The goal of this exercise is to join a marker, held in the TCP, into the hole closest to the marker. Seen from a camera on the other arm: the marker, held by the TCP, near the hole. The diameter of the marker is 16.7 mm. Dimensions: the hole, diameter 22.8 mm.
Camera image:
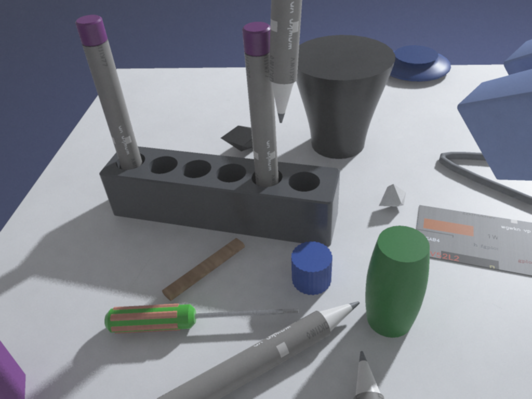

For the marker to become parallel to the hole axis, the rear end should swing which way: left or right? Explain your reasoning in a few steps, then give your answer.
Lower end at (280, 122)
50 mm back along its center line: (284, 42)
If it were straight, that would be at (277, 45)
The difference has a component of 7.0 px right
At about 1.78 px/mm, that's 7.0 / 1.78 = 3.9 mm
Its rear end leans asin(3.9 / 50) = 4° that way, so its lower end points left
Answer: Left

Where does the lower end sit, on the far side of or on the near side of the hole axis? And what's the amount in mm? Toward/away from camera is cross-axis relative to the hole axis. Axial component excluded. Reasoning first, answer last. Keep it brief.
Lower end at (280, 122), hole at (304, 181)
Gap along the axis ≈ 56.8 mm
Pushed straight in, it lands at (283, 191)
Its miss has a component of 9.6 px to the near side
Scale that way ≈ 0.9 px/mm
Offset = 9.6 / 0.9 = 10.7 mm
Answer: Near side, 10.7 mm

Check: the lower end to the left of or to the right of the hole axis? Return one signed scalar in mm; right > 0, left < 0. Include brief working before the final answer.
Lower end at (280, 122), hole at (304, 181)
Gap along the axis ≈ 56.8 mm
Pushed straight in, it lands at (283, 191)
Its miss has a component of 20.6 px left
Scale that way ≈ 1.41 px/mm
Offset = 20.6 / 1.41 = 14.6 mm
Answer: -14.6

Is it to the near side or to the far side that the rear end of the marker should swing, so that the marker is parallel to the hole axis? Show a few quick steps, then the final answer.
Lower end at (280, 122)
50 mm back along its center line: (284, 42)
If it were straight, that would be at (277, 45)
The difference has a component of 3.8 px to the far side
At about 0.74 px/mm, that's 3.8 / 0.74 = 5.1 mm
Its rear end leans asin(5.1 / 50) = 6° that way, so its lower end points to the near side
Answer: Near side
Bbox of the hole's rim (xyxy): [288, 171, 320, 191]
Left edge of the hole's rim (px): (288, 181)
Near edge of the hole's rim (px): (304, 191)
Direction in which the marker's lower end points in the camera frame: [-0.02, 0.82, 0.58]
